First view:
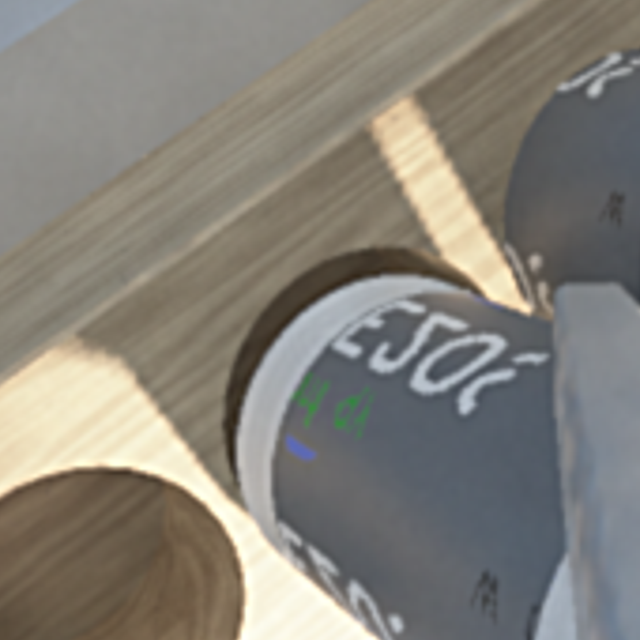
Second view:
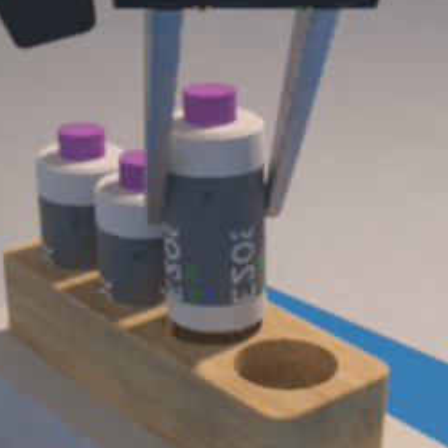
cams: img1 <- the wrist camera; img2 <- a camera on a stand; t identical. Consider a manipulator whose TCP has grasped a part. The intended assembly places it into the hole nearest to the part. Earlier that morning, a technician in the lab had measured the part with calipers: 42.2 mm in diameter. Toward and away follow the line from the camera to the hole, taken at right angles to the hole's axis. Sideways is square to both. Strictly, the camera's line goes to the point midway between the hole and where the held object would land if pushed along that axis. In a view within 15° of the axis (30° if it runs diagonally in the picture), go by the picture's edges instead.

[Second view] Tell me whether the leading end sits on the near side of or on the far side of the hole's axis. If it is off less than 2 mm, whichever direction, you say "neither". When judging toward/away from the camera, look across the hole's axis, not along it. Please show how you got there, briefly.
The second view: leading end at (217, 313), hole at (212, 321)
The first view: leading end at (381, 431), hole at (375, 404)
Let g be the gap along the axis, d the offset away from the second view's camera, and s the offset to the right in the second view
s ≈ 2.3 mm
In the second view it looks 3.8 mm out along the axis: 0.89 g + 0.46 d = 3.8
In the first view it looks 2.5 mm across the axis (down is positive): -0.49 d + 0.87 s = 2.5
Solving: g = 4.8 mm, d = -1.0 mm
Final answer: neither
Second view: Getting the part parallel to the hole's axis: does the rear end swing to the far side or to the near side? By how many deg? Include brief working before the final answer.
If it were straight, the part would be seen about 63° from end-on
It's seen about 65° from end-on
Its rear end leans 65 - 63 = 2° to the far side, so its leading end points to the near side
Final answer: 2 degrees to the near side
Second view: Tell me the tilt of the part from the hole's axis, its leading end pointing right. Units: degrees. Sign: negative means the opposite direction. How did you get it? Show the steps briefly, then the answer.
Leading end at (217, 313)
50 mm back along its center line: (213, 202)
If it were straight, that would be at (218, 203)
The difference has a component of 4.6 px left
At about 2.46 px/mm, that's 4.6 / 2.46 = 1.9 mm
Its rear end leans asin(1.9 / 50) = 2° that way, so its leading end points right
Final answer: 2
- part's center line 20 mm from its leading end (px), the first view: (457, 475)
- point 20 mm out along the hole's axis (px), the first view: (445, 451)
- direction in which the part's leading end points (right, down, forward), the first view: [-0.48, -0.27, 0.84]
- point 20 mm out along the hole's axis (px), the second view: (212, 279)
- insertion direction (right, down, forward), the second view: [-0.07, 0.88, 0.46]
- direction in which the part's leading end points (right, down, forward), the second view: [-0.03, 0.89, 0.45]
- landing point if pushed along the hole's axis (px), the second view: (217, 323)
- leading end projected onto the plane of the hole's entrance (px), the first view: (365, 420)
